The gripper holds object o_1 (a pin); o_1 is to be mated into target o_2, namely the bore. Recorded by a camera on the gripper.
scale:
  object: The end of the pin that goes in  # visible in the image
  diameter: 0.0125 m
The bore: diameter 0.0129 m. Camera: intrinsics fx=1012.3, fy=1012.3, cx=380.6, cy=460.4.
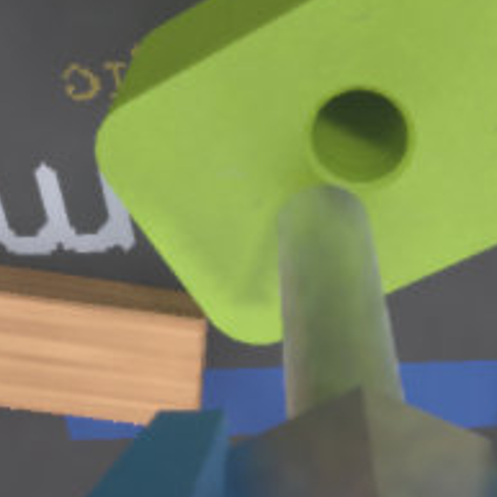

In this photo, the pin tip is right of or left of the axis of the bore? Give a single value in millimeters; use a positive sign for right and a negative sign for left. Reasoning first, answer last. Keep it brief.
Tip at (322, 221), bore at (359, 140)
Gap along the axis ≈ 3.1 mm
Pushed straight in, it lands at (323, 210)
Its miss has a component of 32.7 px left
Scale that way ≈ 7.51 px/mm
Offset = 32.7 / 7.51 = 4.4 mm
Answer: -4.4

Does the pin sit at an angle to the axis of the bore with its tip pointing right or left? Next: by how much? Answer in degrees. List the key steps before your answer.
Tip at (322, 221)
50 mm back along its center line: (354, 474)
If it were straight, that would be at (304, 473)
The difference has a component of 50.0 px right
At about 10.23 px/mm, that's 50.0 / 10.23 = 4.9 mm
Its rear end leans asin(4.9 / 50) = 6° that way, so its tip points left
Answer: 6° left

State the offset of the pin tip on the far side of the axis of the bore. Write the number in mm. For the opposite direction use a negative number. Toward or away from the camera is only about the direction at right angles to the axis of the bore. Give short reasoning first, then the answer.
Tip at (322, 221), bore at (359, 140)
Gap along the axis ≈ 3.1 mm
Pushed straight in, it lands at (323, 210)
Its miss has a component of 71.8 px away from the camera
Scale that way ≈ 6.97 px/mm
Offset = 71.8 / 6.97 = 10.3 mm
Answer: 10.3

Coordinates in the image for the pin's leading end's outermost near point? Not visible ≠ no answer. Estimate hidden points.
(323, 189)

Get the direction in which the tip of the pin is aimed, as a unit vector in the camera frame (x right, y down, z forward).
[-0.10, -0.67, 0.74]

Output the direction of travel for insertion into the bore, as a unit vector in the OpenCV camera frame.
[-0.01, -0.67, 0.74]

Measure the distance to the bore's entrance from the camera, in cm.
13.8 cm

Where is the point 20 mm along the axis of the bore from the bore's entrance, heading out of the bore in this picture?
(358, 215)

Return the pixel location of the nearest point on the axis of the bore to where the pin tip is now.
(359, 151)
